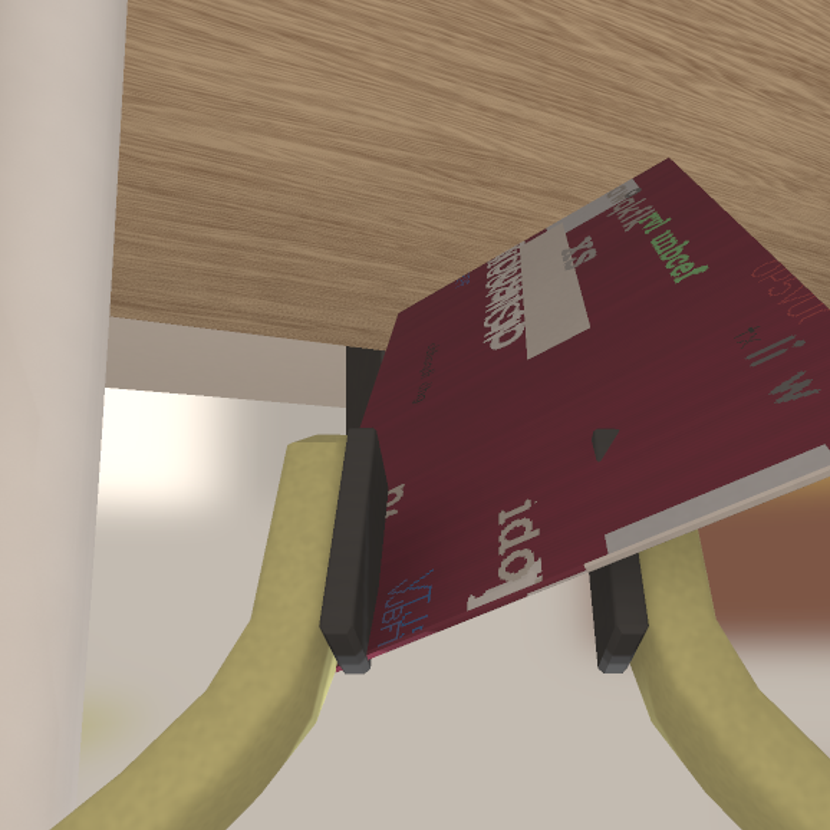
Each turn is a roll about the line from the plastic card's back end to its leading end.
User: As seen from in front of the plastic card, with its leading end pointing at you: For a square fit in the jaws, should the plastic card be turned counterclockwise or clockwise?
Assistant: counterclockwise
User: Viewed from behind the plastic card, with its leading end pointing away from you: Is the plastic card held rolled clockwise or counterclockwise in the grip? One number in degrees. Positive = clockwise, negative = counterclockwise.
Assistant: -30.4
